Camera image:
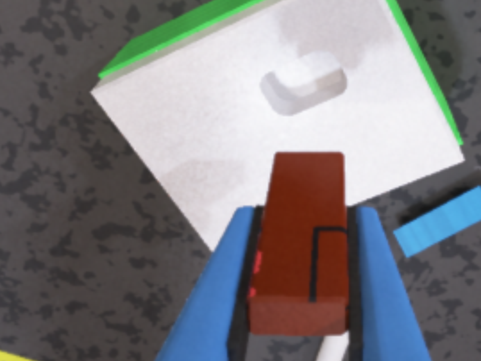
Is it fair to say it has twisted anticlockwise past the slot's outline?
No

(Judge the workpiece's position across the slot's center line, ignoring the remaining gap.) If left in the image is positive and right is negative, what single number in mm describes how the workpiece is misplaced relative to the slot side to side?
-3 mm

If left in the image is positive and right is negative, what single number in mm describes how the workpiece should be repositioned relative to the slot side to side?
+3 mm

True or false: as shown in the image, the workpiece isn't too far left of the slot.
True

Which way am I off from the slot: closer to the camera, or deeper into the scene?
Deeper into the scene.

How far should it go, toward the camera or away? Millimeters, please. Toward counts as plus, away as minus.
+6 mm
